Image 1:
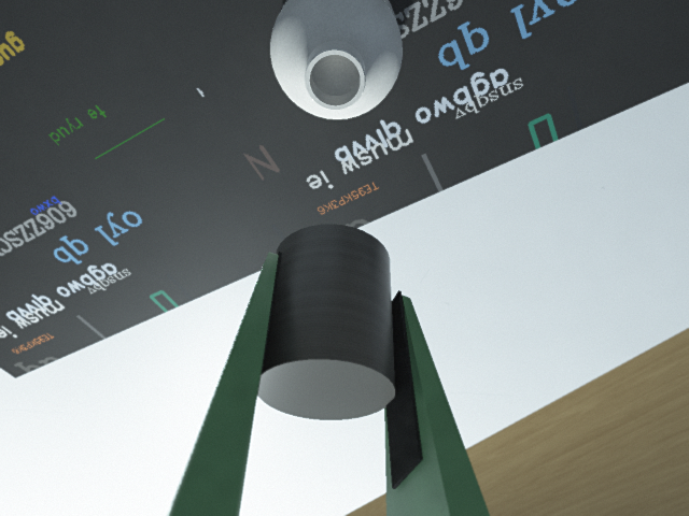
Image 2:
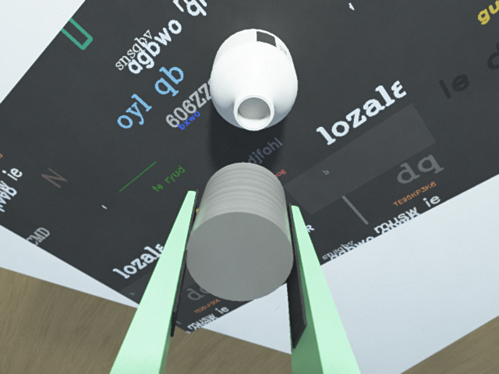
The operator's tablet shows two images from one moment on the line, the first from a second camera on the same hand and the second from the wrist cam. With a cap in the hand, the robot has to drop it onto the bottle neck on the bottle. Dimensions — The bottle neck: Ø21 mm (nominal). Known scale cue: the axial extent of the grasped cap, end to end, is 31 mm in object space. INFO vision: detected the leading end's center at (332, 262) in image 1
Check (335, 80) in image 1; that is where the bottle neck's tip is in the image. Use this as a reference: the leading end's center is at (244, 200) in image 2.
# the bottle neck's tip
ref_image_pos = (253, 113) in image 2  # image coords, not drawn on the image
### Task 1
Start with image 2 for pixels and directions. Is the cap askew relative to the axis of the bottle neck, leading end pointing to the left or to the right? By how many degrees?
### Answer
1° right
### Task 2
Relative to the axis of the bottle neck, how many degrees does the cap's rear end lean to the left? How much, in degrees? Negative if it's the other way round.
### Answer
1
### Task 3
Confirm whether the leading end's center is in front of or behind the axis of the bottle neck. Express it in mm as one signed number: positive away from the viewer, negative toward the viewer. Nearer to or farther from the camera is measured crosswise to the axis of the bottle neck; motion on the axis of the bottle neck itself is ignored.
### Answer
-12
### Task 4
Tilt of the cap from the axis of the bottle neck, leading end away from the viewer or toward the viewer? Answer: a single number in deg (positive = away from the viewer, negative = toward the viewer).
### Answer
13
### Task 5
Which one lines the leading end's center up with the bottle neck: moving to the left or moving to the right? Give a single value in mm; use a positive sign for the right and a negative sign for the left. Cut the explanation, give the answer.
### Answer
4
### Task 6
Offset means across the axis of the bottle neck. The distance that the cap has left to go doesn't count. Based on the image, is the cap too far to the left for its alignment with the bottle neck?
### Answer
Yes
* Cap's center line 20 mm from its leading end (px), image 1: (328, 341)
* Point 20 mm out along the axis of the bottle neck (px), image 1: (333, 102)
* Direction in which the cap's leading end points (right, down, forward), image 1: [0.02, -0.77, 0.64]
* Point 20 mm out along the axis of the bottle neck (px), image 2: (254, 131)
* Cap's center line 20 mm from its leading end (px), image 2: (241, 234)
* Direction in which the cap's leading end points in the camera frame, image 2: [0.01, -0.42, 0.91]
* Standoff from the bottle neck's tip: 85 mm
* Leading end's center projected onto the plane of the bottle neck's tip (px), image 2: (246, 91)
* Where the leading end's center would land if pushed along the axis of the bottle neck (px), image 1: (338, 115)
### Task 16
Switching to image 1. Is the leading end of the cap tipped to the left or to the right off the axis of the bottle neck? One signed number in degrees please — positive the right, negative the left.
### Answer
1
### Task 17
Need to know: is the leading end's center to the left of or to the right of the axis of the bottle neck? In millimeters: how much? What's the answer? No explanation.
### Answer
2 mm right
